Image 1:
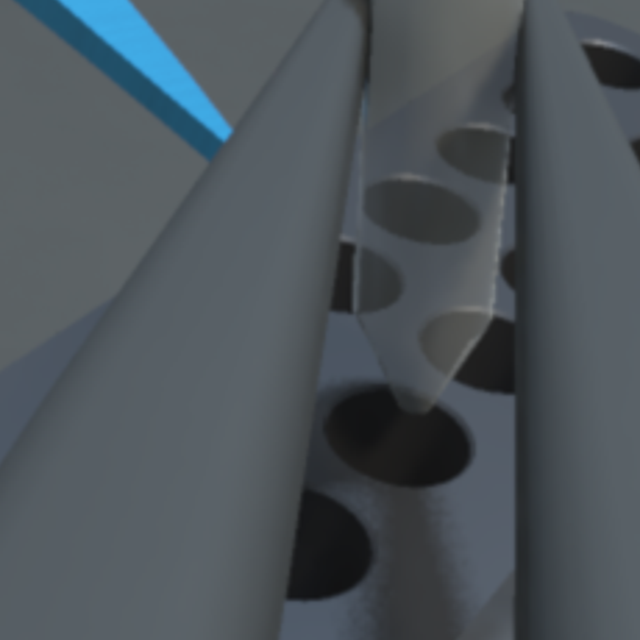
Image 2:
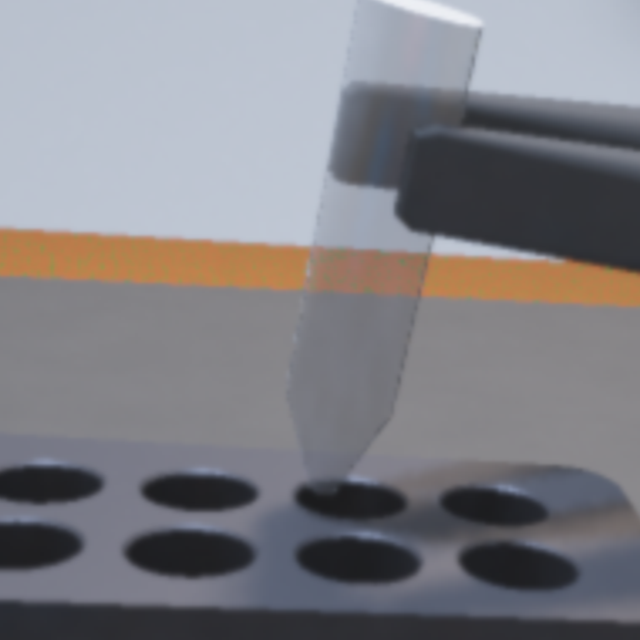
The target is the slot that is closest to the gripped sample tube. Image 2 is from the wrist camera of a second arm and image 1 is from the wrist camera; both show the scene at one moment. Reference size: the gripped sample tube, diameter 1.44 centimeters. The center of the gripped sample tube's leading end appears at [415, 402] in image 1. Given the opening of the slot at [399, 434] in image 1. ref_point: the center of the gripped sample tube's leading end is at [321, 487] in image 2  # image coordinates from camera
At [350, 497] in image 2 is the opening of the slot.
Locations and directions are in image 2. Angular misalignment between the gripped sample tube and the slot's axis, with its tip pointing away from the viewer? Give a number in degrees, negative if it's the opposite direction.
+5

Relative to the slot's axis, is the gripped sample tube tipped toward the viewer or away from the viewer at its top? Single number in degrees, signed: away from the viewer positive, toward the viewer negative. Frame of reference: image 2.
-5

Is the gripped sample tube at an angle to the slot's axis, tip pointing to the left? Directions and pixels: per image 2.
yes

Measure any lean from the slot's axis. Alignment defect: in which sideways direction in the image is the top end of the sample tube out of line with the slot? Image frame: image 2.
Right

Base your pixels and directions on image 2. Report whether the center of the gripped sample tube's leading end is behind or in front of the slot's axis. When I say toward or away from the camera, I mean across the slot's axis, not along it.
in front

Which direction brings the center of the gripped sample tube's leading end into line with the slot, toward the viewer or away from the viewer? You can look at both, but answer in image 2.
away

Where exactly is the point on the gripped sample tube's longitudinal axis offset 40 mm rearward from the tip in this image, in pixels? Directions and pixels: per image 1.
[440, 81]

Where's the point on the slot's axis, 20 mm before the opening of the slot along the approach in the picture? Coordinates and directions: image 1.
[439, 276]

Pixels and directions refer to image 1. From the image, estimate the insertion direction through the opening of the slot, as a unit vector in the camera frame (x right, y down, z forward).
[-0.21, 0.90, 0.39]

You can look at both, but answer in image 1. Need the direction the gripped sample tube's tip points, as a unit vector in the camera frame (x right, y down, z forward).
[-0.07, 0.88, 0.47]

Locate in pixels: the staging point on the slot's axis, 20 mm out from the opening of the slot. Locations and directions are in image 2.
[359, 354]

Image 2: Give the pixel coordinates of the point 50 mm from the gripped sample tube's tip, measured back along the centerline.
[400, 107]

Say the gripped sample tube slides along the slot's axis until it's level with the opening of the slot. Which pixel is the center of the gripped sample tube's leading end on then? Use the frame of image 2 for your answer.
[321, 497]

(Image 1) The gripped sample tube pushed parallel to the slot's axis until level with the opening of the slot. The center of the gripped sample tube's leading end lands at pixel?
[412, 412]

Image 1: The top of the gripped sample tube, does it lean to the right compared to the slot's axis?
no

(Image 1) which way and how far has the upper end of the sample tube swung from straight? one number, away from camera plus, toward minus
-5°

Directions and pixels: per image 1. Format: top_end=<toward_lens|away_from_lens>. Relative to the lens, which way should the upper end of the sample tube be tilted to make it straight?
top_end=away_from_lens
